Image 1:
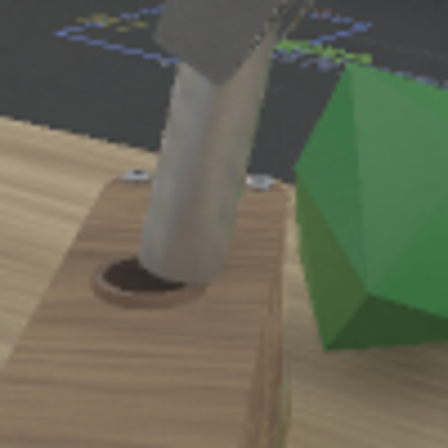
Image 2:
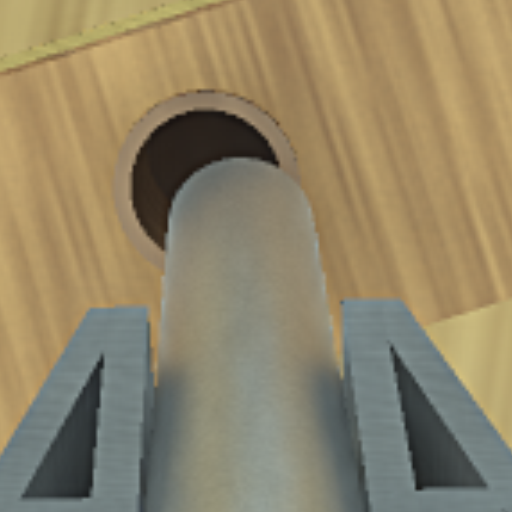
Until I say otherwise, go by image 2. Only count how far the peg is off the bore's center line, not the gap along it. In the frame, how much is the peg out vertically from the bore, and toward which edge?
3.6 mm, toward the bottom edge
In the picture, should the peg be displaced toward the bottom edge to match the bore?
No
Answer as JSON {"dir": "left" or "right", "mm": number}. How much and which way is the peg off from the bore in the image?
{"dir": "right", "mm": 3.1}
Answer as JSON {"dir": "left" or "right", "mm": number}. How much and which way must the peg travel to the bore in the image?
{"dir": "left", "mm": 3.1}
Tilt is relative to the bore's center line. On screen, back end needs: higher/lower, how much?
Higher, 11°
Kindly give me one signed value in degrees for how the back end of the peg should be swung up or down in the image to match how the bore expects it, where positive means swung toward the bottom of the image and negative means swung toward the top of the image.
-11°
